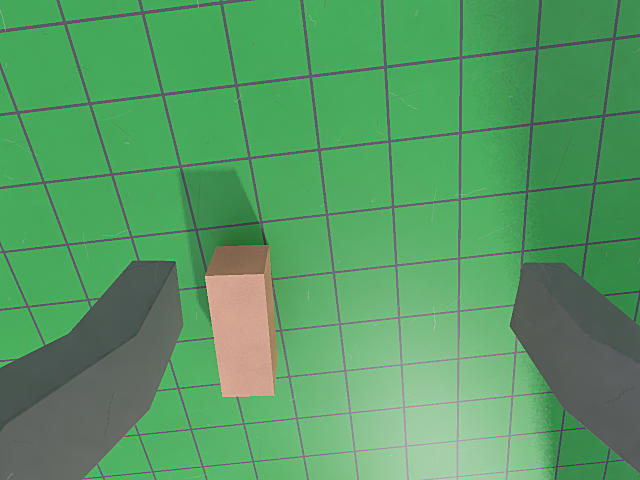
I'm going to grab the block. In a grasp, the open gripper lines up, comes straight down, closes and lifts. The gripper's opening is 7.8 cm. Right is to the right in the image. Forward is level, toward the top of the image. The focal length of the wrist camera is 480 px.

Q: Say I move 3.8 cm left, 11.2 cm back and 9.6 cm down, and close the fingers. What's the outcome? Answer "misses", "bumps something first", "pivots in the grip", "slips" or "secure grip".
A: misses
